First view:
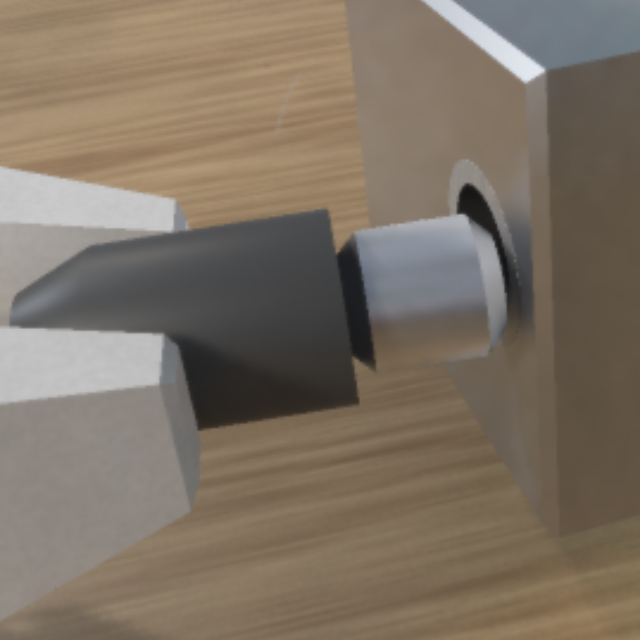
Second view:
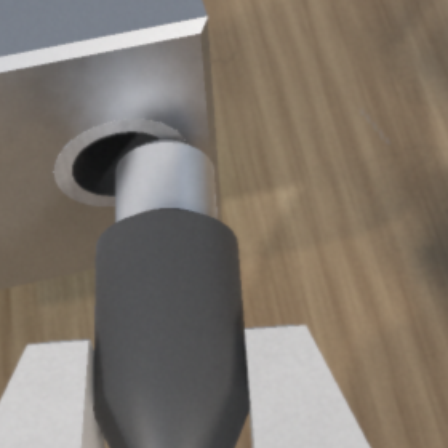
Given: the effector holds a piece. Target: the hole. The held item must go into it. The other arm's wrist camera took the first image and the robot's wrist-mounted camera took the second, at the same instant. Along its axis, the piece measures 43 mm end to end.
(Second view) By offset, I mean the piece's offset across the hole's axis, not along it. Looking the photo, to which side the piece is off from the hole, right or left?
Right
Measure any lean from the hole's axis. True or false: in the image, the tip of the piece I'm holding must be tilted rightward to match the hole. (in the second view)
False
